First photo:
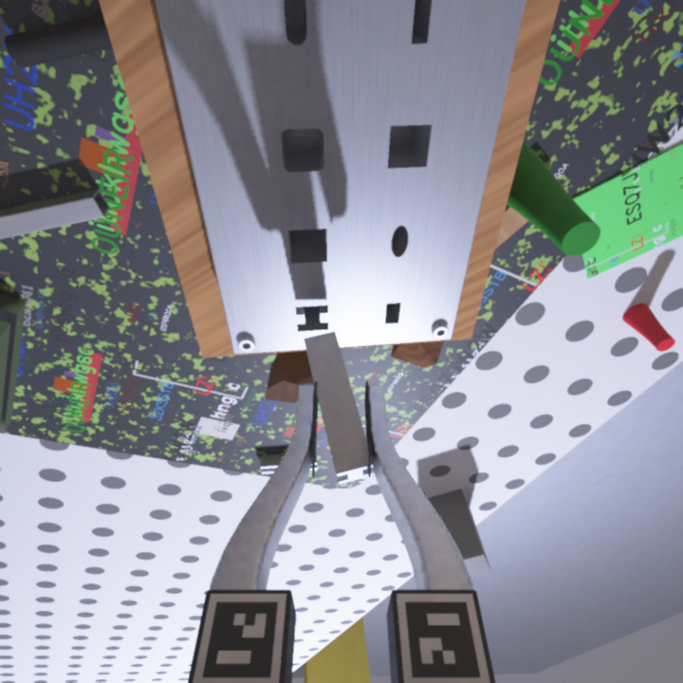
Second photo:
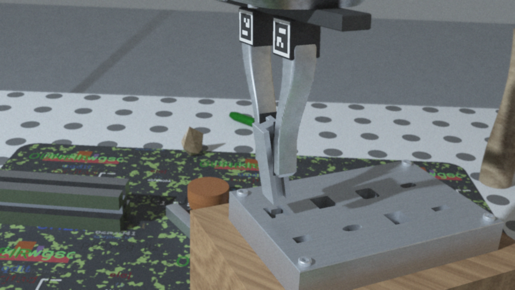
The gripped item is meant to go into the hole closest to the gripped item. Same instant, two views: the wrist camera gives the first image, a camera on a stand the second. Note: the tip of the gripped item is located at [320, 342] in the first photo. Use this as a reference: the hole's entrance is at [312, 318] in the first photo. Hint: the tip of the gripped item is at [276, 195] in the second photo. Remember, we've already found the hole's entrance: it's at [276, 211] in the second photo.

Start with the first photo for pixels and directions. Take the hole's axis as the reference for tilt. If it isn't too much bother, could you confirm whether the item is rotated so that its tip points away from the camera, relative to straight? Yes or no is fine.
No
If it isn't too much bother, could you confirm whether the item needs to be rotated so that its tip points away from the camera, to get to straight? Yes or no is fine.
Yes
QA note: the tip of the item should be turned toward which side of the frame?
Right
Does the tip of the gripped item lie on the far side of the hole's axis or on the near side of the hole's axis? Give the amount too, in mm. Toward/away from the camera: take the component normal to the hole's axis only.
far side, 1.8 mm
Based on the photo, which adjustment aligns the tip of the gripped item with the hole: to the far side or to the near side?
near side
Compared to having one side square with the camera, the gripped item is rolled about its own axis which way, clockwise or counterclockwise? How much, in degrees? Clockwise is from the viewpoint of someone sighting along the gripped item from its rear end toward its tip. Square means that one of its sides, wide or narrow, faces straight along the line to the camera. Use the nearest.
clockwise, 3°
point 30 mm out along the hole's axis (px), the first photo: [317, 381]
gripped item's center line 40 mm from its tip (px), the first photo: [350, 457]
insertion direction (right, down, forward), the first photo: [-0.10, -0.66, 0.74]
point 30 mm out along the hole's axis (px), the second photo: [280, 159]
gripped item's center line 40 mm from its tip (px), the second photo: [268, 132]
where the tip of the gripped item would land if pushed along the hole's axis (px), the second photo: [275, 213]
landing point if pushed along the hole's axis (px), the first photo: [318, 322]
